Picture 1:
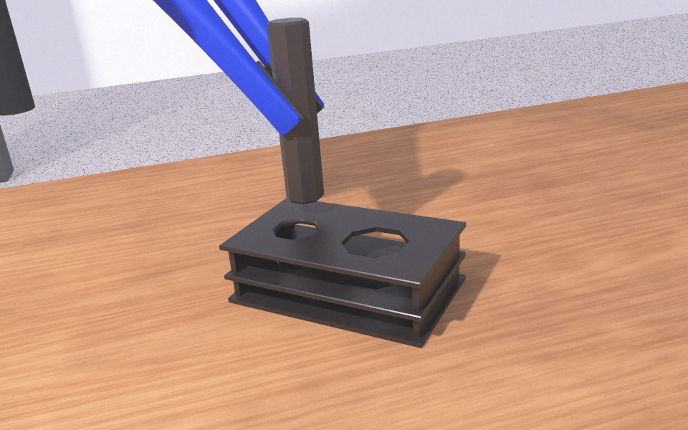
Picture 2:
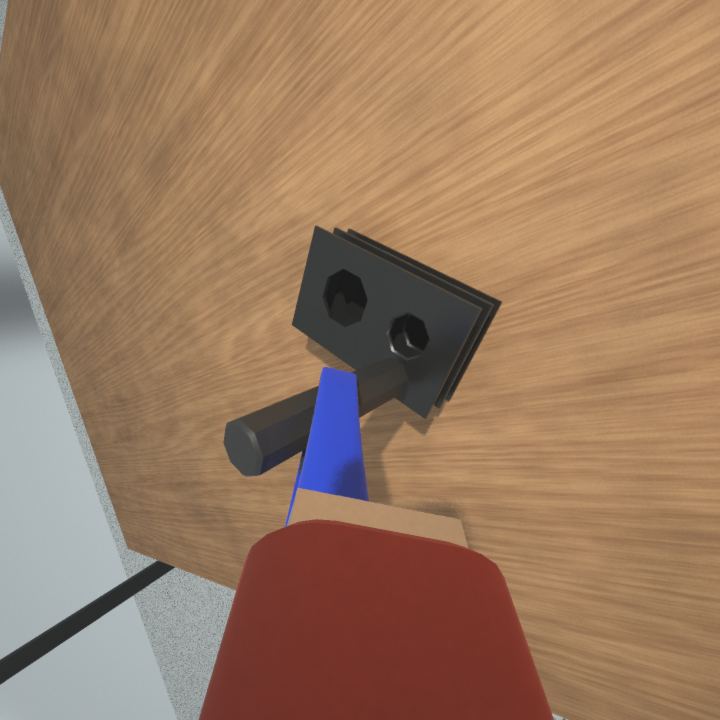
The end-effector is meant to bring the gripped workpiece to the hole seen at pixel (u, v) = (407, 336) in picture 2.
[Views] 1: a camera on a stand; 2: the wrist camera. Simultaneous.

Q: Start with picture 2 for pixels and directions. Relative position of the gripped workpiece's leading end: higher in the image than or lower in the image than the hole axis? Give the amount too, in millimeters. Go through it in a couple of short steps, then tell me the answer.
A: Tip at (392, 376), hole at (407, 336)
Gap along the axis ≈ 8.5 mm
Pushed straight in, it lands at (401, 371)
Its miss has a component of 30.2 px down in the image
Scale that way ≈ 2.04 px/mm
Offset = 30.2 / 2.04 = 14.8 mm
Final answer: 14.8 mm lower
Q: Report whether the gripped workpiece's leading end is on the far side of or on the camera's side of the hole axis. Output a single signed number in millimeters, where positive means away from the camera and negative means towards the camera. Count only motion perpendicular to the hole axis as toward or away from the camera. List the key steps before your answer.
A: Picture 2: tip at (392, 376), hole at (407, 336)
Picture 1: tip at (305, 197), hole at (296, 228)
Let g be the gap along the axis, d the offset away from picture 2's camera, and s the offset downward in picture 2
s ≈ 14.8 mm
In picture 2 it looks 12.9 mm out along the axis: 0.52 g + 0.85 d - 0.07 s = 12.9
In picture 1 it looks 15.0 mm out along the axis: 0.91 g + 0.12 d + 0.41 s = 15.0
Solving: g = 8.3 mm, d = 11.3 mm
Final answer: 11.3
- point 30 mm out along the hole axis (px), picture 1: (289, 170)
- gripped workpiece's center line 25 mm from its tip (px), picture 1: (300, 150)
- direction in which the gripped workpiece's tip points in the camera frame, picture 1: [0.07, 0.90, 0.42]
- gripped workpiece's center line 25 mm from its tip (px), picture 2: (361, 391)
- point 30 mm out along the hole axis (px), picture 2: (371, 348)
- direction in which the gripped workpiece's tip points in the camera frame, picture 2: [0.60, -0.22, 0.77]
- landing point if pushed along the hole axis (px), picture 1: (307, 212)
